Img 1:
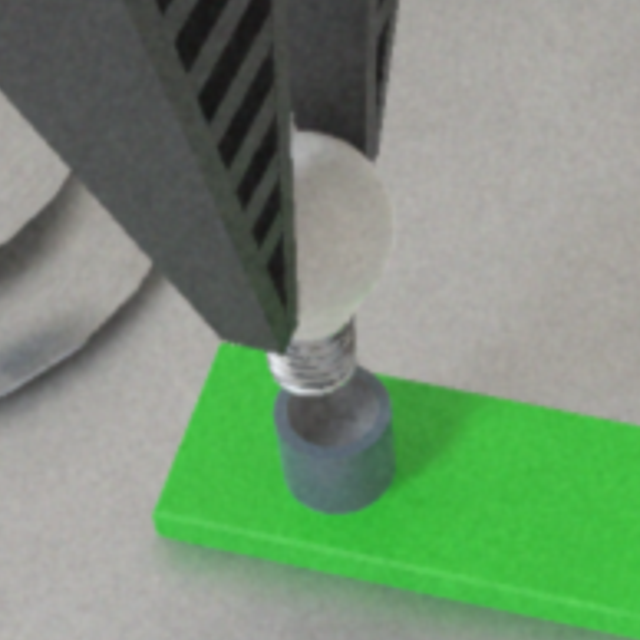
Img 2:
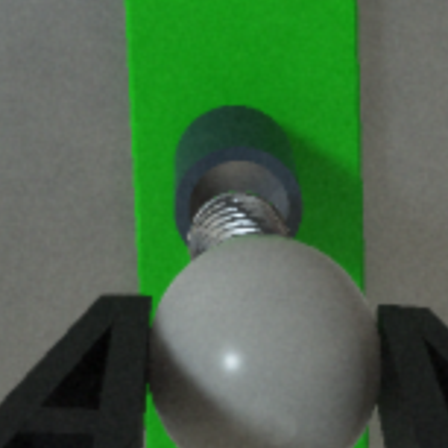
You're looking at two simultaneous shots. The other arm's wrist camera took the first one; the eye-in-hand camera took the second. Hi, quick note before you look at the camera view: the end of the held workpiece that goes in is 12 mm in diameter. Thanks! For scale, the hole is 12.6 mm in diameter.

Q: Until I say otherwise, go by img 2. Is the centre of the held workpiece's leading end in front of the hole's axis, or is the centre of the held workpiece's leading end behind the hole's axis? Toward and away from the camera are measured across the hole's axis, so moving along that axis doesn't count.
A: In front

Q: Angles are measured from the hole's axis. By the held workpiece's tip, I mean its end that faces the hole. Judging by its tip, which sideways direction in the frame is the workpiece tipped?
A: Left

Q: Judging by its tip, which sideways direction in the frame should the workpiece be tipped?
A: Right
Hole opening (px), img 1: (332, 408)
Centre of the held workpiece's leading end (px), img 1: (312, 362)
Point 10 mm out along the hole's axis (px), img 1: (326, 366)
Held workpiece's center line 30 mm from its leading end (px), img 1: (299, 204)
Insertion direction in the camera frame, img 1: [0.01, 0.55, 0.84]
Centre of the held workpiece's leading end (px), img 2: (237, 236)
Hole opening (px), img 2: (238, 208)
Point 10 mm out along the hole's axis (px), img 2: (241, 245)
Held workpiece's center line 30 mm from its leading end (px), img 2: (268, 381)
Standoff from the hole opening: 0.011 m
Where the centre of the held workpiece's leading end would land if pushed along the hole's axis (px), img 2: (234, 196)
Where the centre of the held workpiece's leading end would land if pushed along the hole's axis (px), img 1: (319, 409)

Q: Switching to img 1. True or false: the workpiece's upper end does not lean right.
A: false

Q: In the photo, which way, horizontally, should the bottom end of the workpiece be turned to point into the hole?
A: Right
